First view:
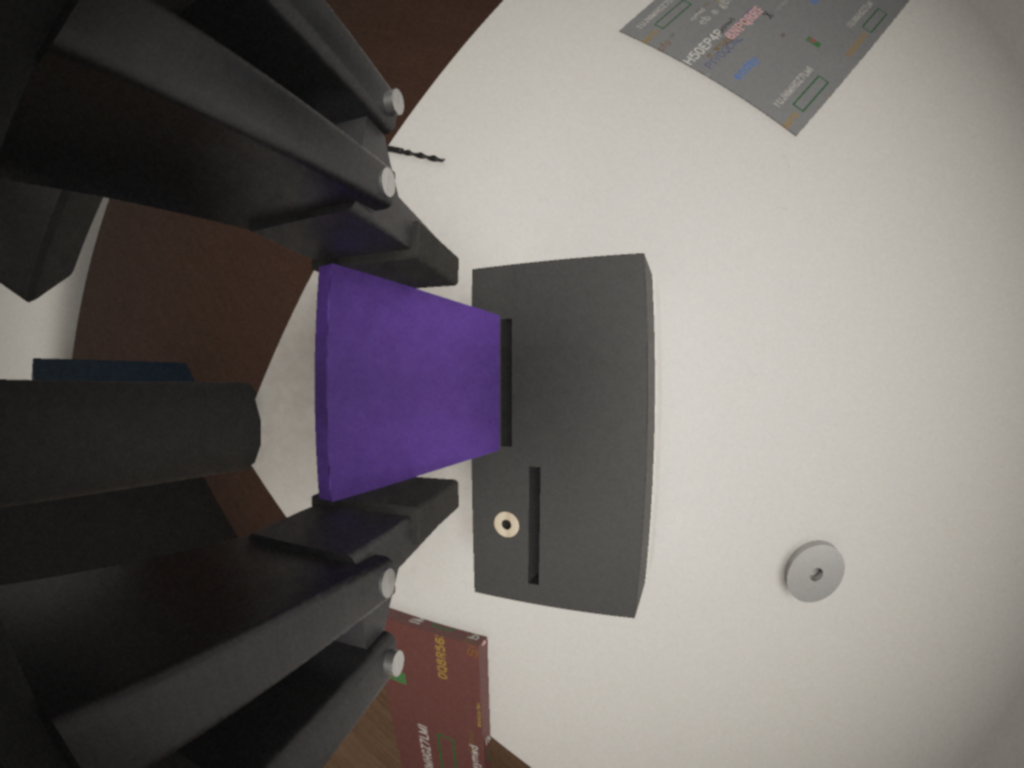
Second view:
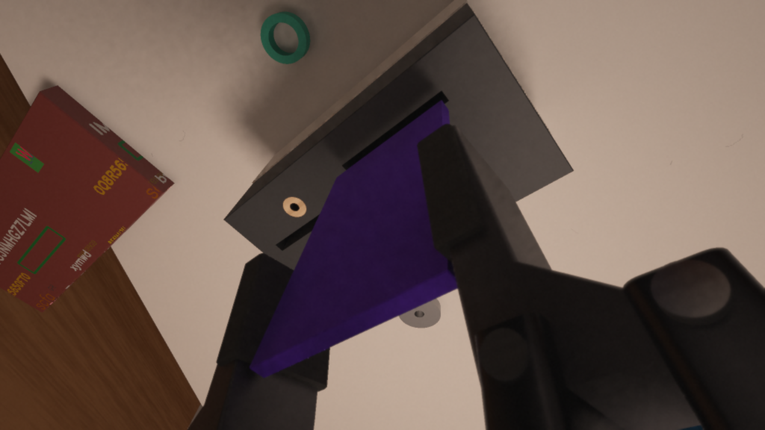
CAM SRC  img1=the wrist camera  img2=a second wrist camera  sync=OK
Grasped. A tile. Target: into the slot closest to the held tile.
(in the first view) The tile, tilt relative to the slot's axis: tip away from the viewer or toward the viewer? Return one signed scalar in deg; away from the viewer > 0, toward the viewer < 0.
-0.2
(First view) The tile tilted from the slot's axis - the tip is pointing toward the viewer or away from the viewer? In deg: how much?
toward, 0.2 deg
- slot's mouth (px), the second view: (391, 135)
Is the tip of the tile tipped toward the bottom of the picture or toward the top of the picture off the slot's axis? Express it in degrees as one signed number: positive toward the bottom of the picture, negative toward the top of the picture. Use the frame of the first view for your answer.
0.0
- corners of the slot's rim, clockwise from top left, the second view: (341, 165), (441, 90), (449, 100), (349, 173)
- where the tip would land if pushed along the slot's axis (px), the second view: (391, 134)
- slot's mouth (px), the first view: (506, 382)
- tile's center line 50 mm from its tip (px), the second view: (364, 239)
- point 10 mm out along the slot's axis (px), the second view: (388, 147)
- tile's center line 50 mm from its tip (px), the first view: (400, 382)
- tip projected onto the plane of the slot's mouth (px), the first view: (505, 382)
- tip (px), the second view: (388, 145)
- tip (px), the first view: (494, 382)
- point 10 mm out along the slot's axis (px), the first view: (493, 382)
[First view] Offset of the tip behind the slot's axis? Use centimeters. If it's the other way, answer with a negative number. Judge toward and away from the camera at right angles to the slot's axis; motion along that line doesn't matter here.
0.02
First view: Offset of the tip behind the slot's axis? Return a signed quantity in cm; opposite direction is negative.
0.02
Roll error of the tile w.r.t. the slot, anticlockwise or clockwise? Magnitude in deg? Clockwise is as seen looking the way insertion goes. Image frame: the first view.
0.0 deg
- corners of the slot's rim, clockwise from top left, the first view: (500, 319), (511, 318), (511, 446), (500, 446)
